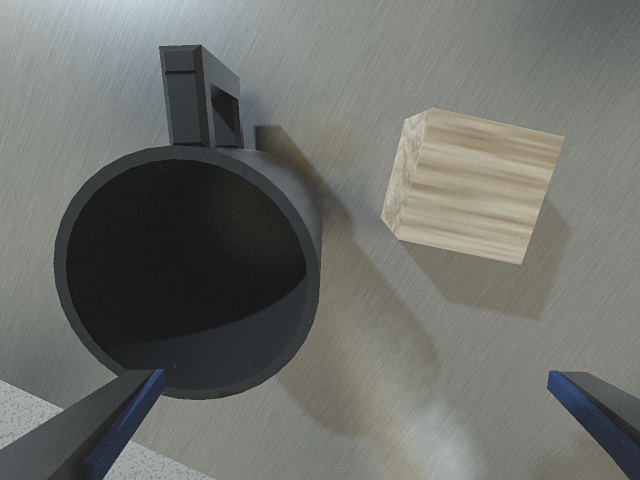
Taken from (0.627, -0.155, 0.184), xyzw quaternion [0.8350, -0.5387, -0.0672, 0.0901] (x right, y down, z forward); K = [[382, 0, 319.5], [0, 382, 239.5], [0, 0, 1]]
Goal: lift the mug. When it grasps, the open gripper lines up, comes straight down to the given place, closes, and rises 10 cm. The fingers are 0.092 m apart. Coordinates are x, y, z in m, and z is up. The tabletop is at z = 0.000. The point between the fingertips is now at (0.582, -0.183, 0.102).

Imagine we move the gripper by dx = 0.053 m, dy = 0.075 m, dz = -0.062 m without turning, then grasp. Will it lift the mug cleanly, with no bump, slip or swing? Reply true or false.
true

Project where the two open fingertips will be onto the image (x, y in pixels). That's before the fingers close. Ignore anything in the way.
(86, 79) and (344, 77)
